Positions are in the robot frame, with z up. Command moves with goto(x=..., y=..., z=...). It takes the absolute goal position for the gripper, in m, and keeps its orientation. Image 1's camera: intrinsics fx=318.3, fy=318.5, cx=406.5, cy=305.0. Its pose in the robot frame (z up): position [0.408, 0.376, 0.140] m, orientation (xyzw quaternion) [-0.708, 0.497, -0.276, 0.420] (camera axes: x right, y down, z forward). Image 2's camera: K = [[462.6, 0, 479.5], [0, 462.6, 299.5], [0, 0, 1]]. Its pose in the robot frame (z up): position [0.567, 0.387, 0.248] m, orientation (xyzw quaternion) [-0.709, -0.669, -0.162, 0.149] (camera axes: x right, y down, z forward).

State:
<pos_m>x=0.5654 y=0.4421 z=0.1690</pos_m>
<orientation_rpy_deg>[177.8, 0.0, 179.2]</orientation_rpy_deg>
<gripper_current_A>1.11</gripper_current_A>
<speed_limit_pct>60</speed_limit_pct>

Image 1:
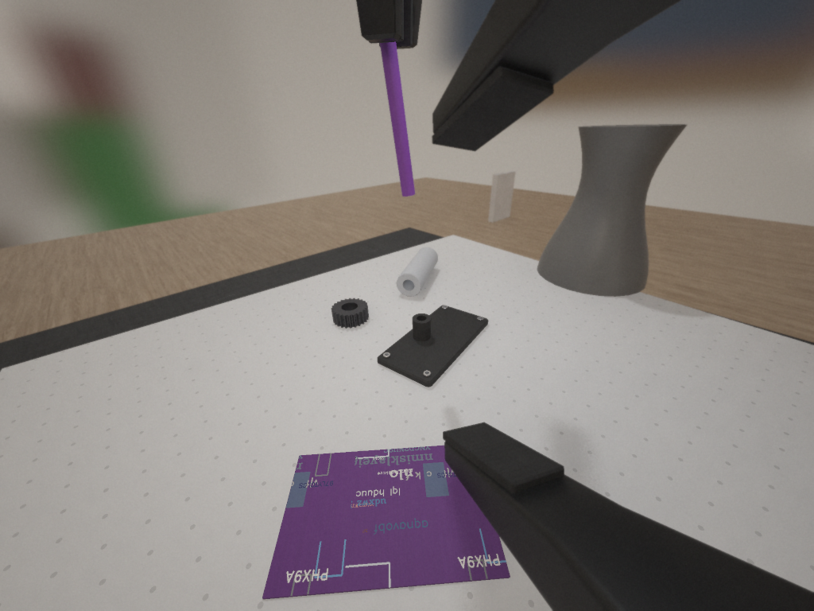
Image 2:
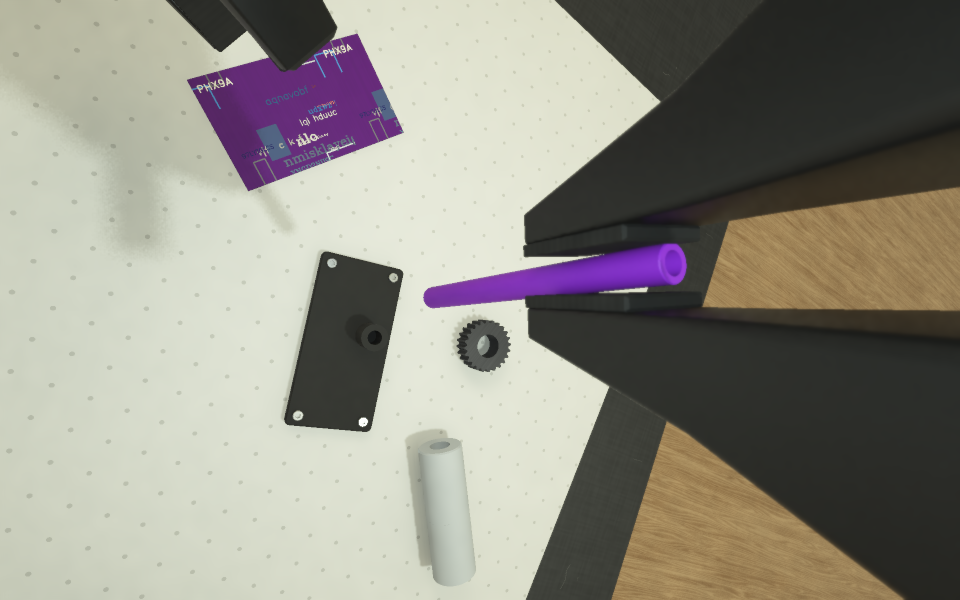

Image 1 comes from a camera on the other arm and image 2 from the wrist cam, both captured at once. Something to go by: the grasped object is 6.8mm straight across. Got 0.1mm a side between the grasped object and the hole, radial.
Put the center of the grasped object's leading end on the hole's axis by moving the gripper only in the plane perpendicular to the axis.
goto(x=0.5851, y=0.4420, z=0.1690)

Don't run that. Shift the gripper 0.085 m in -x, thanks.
goto(x=0.4804, y=0.4421, z=0.1690)
